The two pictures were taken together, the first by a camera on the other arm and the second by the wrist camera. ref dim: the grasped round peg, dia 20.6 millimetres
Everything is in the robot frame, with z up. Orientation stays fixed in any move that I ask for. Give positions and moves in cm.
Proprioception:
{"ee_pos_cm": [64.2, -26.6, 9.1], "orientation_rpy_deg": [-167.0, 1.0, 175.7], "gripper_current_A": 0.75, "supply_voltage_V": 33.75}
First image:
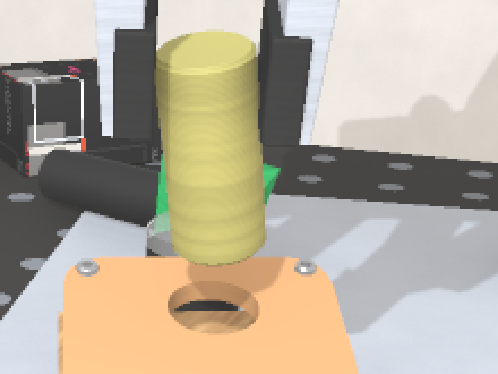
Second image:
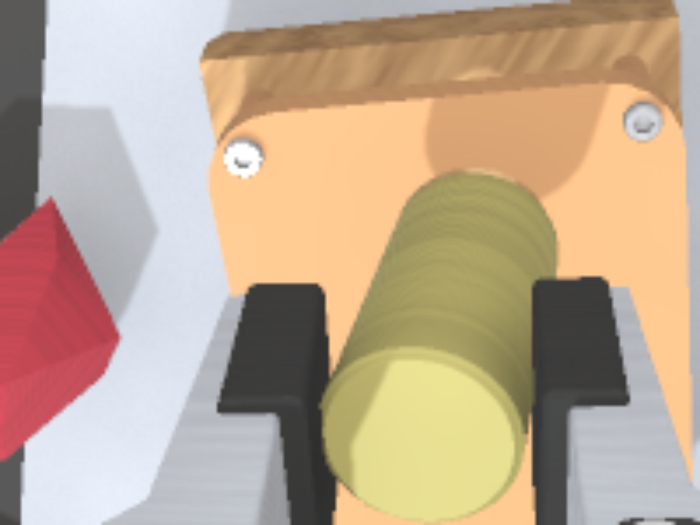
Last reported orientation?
[-167.0, 1.0, 175.7]
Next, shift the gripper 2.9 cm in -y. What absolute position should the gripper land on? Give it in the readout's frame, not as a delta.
[64.2, -29.5, 9.1]
